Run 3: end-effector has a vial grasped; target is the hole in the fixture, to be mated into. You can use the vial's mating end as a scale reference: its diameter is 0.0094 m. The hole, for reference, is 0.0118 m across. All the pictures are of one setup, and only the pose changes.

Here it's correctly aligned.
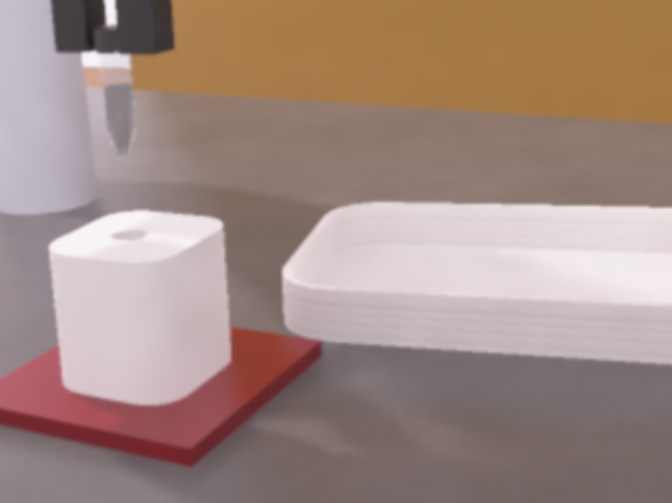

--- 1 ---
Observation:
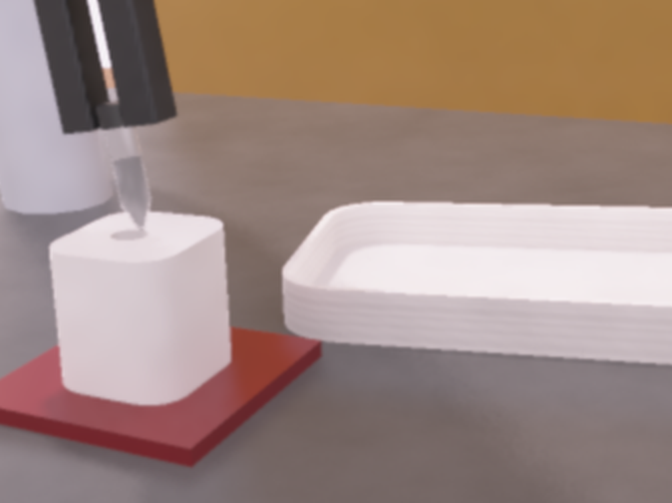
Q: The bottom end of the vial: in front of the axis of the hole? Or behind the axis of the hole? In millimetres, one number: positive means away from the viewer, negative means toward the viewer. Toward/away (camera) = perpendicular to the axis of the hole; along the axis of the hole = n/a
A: -2.0
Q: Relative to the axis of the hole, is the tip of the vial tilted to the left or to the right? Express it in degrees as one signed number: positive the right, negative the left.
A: 7.2
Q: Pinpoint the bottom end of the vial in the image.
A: (141, 229)
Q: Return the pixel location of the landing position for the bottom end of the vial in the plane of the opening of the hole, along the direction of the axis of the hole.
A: (142, 235)
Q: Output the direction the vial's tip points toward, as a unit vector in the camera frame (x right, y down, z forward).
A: [0.21, 0.96, 0.18]

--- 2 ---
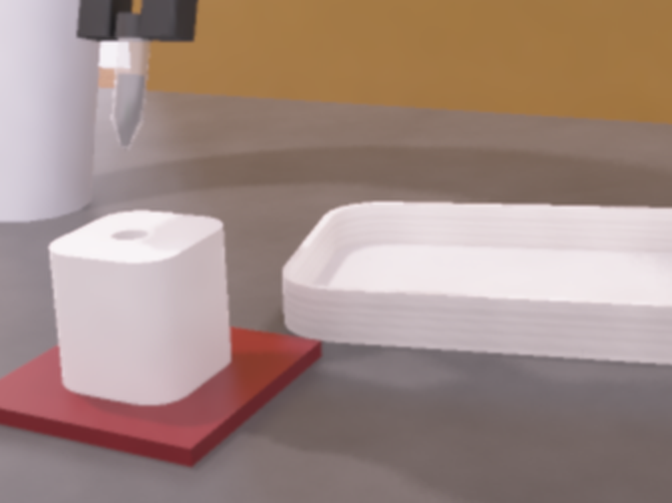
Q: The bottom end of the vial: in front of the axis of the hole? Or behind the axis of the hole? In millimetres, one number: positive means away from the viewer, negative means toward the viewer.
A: -3.1
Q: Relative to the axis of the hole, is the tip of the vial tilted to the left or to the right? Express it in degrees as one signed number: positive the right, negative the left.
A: -9.8
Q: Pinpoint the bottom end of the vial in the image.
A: (124, 148)
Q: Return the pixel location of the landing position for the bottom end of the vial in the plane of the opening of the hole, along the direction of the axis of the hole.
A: (132, 237)
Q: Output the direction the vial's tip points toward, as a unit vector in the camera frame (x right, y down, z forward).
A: [-0.09, 1.00, 0.04]
